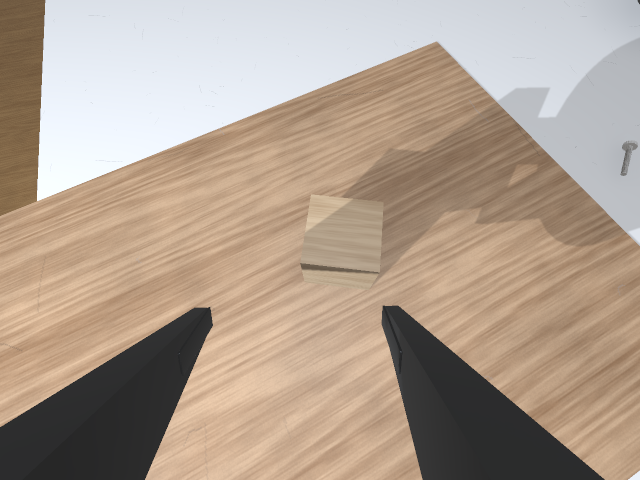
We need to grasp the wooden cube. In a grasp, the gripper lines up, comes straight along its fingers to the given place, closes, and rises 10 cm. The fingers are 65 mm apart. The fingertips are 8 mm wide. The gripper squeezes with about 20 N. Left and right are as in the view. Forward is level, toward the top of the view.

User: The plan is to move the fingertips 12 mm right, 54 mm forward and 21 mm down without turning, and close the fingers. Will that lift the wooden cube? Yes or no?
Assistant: Yes

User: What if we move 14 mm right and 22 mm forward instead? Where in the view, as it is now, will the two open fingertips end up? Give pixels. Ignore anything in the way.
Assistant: (252, 262) and (411, 260)

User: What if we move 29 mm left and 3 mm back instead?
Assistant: (134, 325) and (306, 324)
